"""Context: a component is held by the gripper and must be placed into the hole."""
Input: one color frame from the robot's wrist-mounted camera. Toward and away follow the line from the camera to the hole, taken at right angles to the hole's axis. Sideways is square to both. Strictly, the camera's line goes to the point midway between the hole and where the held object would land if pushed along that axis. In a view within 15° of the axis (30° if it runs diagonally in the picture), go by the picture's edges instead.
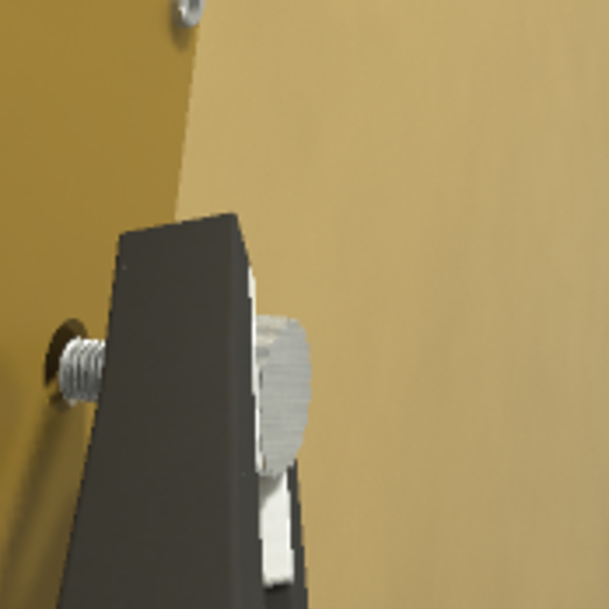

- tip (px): (71, 368)
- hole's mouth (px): (67, 364)
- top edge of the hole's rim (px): (73, 327)
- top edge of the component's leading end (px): (76, 338)
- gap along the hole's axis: 0.3 mm
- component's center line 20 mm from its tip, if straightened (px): (248, 388)
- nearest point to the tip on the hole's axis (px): (69, 365)
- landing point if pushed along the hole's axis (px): (69, 367)
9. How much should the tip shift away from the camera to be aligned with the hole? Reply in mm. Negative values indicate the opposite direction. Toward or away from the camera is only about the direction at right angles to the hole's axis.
-0.4
